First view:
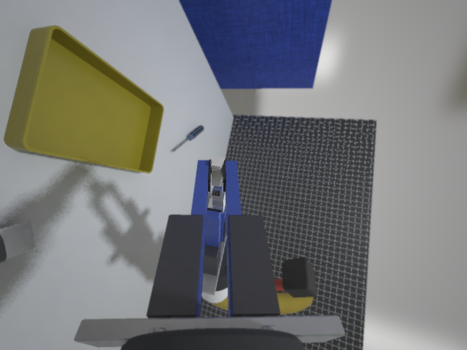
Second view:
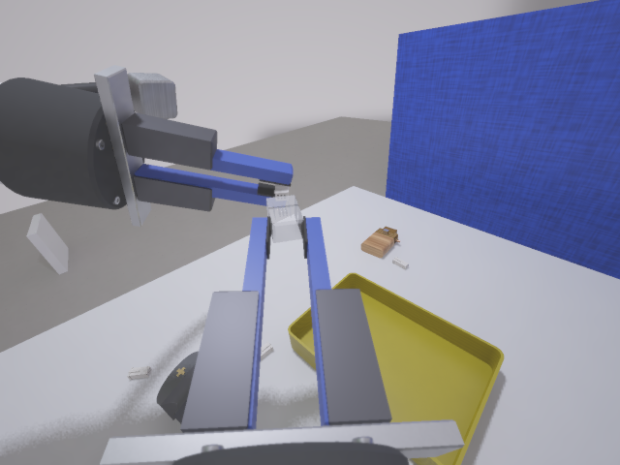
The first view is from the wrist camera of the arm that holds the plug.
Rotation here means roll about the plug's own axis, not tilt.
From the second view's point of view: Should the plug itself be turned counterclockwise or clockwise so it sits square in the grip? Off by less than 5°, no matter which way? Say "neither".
clockwise

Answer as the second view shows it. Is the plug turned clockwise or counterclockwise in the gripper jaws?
counterclockwise

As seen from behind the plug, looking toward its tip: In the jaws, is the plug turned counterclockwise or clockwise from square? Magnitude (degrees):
clockwise, 15°

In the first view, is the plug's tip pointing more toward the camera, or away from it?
away
